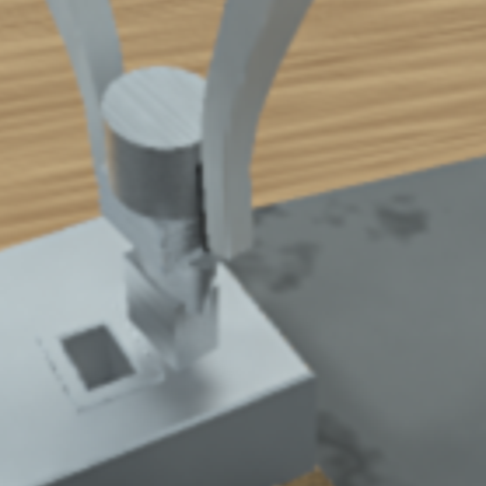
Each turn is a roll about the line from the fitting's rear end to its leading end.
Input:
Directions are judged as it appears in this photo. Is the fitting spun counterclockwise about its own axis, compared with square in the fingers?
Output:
No

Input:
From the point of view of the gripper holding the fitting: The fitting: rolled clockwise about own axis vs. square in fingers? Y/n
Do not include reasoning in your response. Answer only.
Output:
Yes

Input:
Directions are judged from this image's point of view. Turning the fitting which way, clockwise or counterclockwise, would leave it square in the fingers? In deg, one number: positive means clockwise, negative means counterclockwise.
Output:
-7
